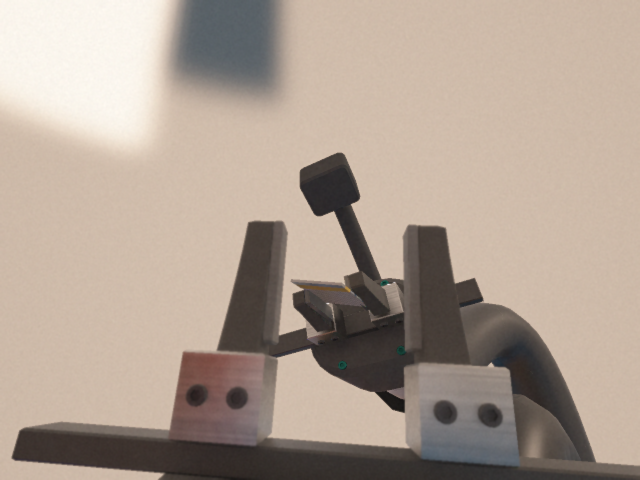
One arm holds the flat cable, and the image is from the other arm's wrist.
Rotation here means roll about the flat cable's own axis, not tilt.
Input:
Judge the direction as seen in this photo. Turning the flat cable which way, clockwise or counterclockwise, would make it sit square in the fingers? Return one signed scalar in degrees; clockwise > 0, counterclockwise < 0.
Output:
-22

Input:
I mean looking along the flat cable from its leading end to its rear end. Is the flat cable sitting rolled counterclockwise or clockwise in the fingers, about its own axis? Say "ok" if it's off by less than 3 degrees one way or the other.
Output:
clockwise

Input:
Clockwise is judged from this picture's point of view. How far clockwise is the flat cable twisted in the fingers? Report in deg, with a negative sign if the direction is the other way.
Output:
22
